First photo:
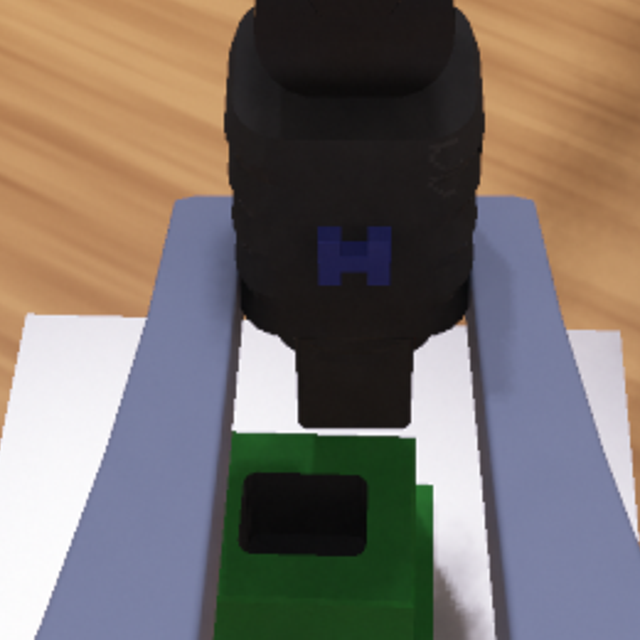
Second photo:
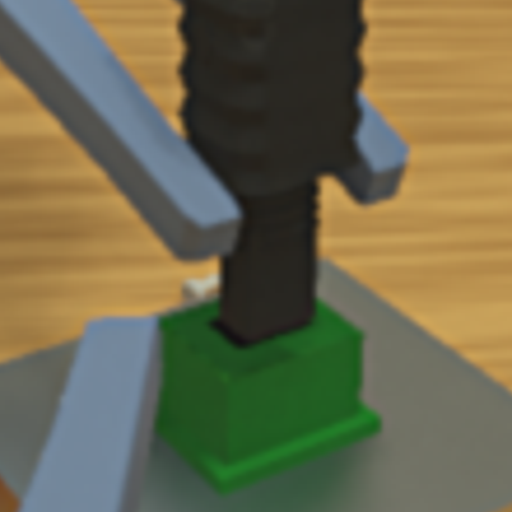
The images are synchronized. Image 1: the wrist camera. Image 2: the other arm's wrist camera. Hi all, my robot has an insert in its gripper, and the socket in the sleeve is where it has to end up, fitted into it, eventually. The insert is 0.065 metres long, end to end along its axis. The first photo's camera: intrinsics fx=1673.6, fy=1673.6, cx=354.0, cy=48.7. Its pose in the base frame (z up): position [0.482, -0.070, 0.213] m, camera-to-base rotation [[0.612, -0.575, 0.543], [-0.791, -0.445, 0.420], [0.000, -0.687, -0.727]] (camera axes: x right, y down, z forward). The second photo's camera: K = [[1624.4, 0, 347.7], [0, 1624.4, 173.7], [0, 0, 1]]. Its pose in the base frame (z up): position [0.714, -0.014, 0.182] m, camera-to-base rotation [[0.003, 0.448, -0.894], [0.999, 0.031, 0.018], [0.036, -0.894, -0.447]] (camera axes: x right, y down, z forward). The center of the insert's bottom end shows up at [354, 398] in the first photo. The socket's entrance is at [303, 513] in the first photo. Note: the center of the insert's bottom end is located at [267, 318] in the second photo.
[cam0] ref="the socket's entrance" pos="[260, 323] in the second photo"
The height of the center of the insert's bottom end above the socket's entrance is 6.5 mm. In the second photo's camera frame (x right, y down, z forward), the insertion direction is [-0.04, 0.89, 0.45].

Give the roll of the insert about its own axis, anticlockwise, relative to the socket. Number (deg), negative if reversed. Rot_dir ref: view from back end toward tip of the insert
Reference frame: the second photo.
1.9
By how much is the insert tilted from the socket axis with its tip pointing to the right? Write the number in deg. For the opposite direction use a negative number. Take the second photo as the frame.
0.0
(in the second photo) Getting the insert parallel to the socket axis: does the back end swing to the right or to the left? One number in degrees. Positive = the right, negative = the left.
0.0
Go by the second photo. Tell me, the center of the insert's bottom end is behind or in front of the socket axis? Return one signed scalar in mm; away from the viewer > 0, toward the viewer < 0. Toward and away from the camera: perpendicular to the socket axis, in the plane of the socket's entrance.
-9.3
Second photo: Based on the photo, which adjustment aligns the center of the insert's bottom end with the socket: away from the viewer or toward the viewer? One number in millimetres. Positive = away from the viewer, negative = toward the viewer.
9.3
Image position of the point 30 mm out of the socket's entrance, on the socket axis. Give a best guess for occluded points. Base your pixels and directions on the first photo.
[295, 329]
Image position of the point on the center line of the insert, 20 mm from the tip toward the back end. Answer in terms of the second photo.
[270, 169]
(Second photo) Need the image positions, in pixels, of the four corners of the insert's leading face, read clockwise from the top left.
[219, 318], [284, 295], [316, 317], [249, 342]
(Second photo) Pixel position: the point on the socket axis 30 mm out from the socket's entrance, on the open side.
[262, 108]
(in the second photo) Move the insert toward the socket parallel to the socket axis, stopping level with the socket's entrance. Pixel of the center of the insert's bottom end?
[267, 363]
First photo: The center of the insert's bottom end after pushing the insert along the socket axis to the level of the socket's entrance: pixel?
[354, 435]
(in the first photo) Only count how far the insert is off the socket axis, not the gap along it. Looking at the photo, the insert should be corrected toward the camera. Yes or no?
Yes
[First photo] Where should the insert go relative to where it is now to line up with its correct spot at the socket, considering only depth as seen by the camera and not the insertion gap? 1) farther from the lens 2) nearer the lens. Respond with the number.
2
